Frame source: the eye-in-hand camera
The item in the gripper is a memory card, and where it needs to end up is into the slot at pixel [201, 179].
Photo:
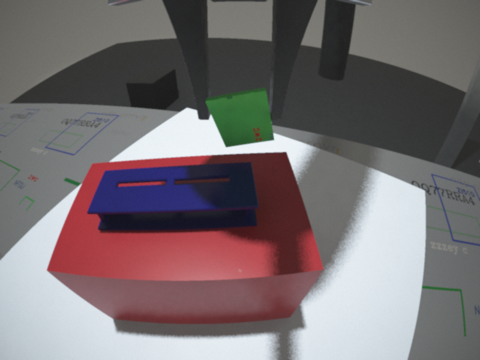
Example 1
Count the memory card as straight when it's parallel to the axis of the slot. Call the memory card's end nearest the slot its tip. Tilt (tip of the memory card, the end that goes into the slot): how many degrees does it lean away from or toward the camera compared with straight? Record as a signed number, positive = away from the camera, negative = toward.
17°
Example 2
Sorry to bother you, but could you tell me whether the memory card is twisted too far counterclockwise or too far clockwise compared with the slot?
Clockwise
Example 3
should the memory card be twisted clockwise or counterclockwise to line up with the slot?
counterclockwise
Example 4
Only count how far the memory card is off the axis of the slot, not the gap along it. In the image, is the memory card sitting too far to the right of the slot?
Yes
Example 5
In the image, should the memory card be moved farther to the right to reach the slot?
No
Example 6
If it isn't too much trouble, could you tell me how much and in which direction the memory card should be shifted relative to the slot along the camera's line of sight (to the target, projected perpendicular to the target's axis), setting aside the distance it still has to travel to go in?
15.2 mm toward the camera
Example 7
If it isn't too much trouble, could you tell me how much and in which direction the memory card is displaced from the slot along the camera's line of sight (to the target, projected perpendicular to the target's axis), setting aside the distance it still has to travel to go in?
15.2 mm away from the camera
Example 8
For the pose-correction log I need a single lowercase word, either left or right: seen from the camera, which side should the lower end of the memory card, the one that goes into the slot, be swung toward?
left
